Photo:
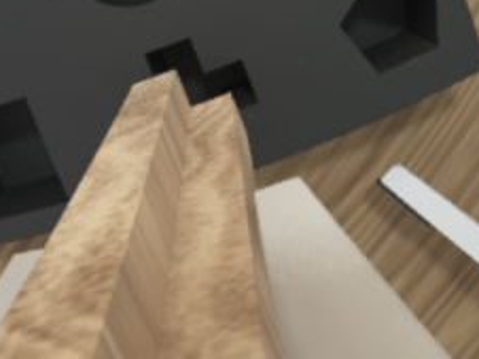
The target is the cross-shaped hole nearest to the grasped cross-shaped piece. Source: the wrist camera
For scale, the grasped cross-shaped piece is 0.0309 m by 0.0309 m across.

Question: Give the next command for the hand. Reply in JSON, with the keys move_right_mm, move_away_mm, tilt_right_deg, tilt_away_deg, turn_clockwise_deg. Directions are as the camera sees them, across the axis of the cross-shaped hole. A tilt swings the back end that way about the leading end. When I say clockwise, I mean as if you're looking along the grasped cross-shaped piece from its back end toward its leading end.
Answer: {"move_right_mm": 1.4, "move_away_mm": -5.5, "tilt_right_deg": -1, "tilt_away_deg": 1, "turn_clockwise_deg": 0}
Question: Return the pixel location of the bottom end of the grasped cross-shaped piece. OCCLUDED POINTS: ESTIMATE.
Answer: (178, 133)
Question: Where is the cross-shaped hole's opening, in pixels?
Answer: (190, 103)
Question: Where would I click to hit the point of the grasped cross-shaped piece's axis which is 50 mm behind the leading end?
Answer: (163, 214)
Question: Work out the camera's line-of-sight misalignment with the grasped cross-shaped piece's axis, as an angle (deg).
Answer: 17°
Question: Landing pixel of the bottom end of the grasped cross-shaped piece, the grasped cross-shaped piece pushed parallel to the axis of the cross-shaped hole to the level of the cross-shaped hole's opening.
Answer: (180, 122)
